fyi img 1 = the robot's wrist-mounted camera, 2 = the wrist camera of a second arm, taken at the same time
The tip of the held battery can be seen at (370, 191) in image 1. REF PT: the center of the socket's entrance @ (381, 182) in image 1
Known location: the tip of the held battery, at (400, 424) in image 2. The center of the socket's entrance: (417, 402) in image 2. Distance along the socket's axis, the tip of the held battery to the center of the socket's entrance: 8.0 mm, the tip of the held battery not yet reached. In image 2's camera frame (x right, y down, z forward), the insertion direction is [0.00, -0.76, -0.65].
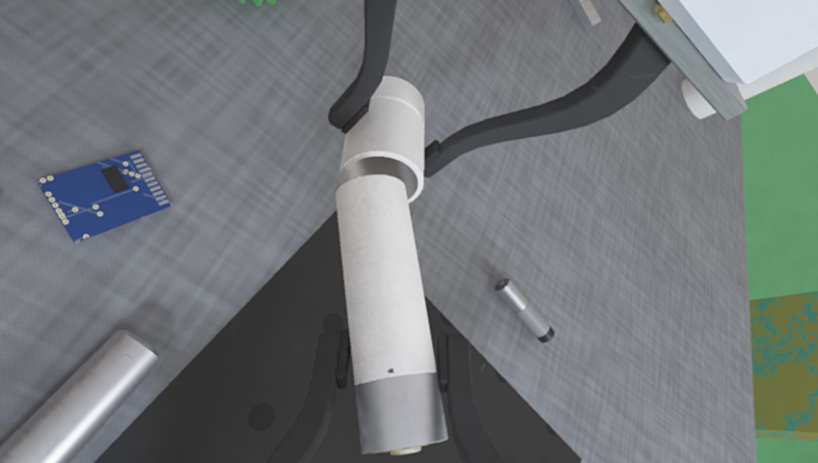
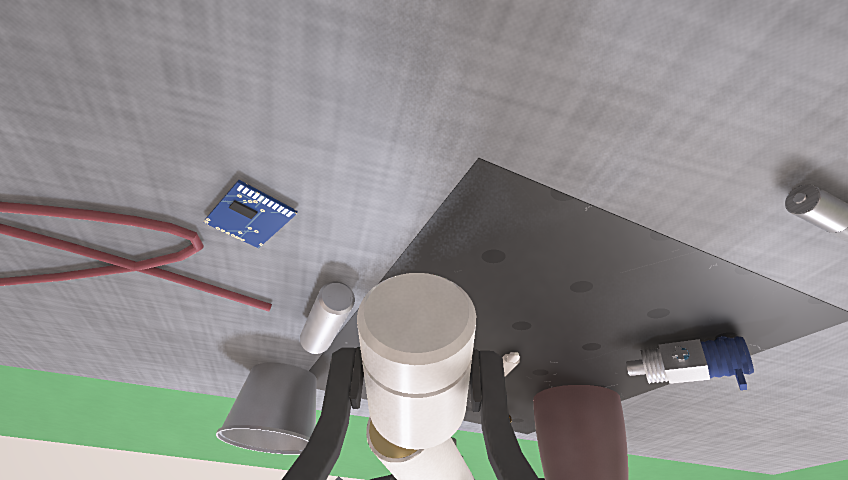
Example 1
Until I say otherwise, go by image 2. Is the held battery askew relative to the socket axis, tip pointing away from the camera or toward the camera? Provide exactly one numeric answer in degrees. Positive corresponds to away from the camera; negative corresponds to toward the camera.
-3

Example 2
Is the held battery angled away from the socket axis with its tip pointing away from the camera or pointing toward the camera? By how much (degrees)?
3 deg toward

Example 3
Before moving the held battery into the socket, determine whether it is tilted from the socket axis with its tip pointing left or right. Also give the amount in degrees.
16 deg left

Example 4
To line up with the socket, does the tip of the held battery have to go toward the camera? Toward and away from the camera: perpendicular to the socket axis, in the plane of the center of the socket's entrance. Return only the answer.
No

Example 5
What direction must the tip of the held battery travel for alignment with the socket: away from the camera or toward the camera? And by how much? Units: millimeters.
1.9 mm away
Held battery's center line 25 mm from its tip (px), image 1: (381, 270)
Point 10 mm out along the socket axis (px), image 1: (379, 207)
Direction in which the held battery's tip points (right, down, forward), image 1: [-0.15, -0.91, 0.39]
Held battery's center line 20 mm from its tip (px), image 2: (420, 451)
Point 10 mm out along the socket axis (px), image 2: (417, 420)
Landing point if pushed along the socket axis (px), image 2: (399, 409)
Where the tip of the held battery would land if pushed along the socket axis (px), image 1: (372, 172)
